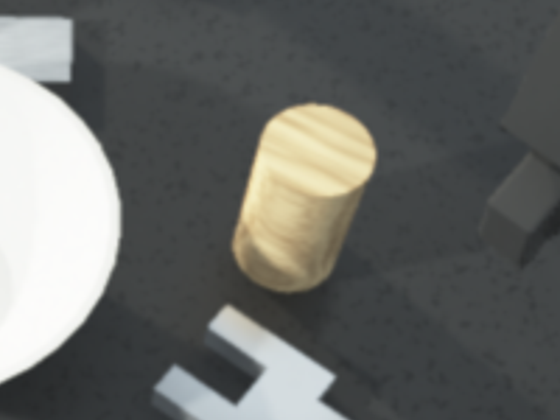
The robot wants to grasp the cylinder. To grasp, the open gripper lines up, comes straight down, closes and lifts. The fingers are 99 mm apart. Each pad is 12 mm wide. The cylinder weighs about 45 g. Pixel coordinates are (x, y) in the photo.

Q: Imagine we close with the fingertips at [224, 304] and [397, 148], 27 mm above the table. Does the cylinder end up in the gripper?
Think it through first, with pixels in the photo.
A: Way in: clear.
The fingers overlap it by 36 mm from their tips.
Width at the pads: 38 mm
Once gripped, the pads press on it about 10° from head-on.
Weight: about 45 g
Center of mass: [300, 202], 8 mm horizontally from the middle of where it's gripped
The pads can hold that.
Answer: Yes
